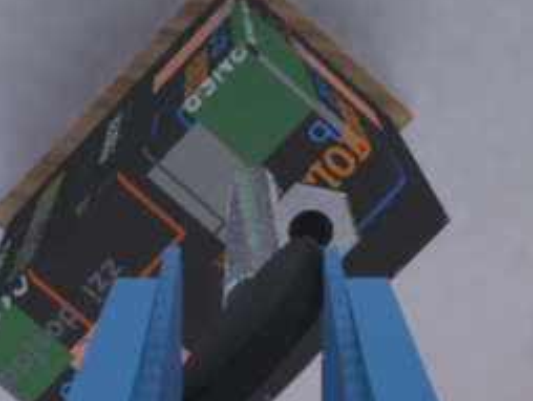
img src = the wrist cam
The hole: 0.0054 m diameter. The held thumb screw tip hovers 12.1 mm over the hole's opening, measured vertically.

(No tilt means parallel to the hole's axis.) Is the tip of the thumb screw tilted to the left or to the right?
The tip is tilted to the right.

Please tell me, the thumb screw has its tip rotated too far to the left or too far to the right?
Too far to the right.

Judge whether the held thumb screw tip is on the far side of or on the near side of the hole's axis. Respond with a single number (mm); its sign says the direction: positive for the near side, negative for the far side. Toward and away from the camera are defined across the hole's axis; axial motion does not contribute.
10.5

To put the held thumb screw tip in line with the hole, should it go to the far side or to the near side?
far side
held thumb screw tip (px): (252, 186)
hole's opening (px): (310, 231)
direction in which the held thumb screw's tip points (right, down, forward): [0.00, -0.19, 0.98]
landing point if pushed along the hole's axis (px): (248, 154)
